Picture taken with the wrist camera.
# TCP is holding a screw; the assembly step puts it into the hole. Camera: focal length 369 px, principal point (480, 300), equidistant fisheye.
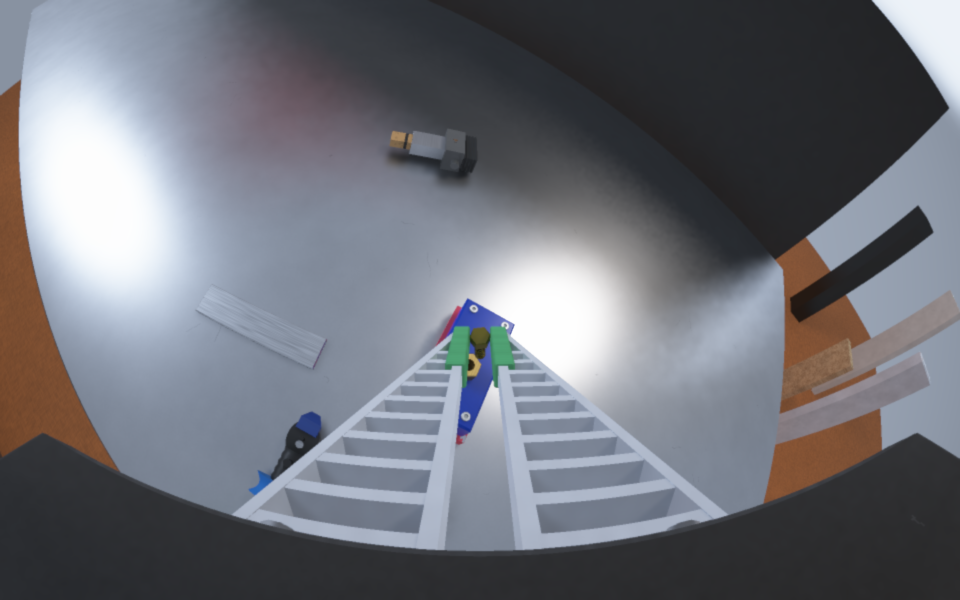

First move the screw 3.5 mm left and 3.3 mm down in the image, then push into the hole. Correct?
Not yet. Swing the screw's back end 18.1° right, pivoting on its lower end. Then make that move, and guide it straight in.
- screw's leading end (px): (480, 354)
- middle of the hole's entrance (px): (468, 364)
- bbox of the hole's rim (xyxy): [462, 358, 474, 370]
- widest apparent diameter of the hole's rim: 13 px
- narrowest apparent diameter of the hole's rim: 12 px
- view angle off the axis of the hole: 24.5°
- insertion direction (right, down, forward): [-0.31, 0.45, 0.83]
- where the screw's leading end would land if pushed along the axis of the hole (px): (476, 358)
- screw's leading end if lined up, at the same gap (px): (472, 360)
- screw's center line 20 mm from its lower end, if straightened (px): (495, 338)
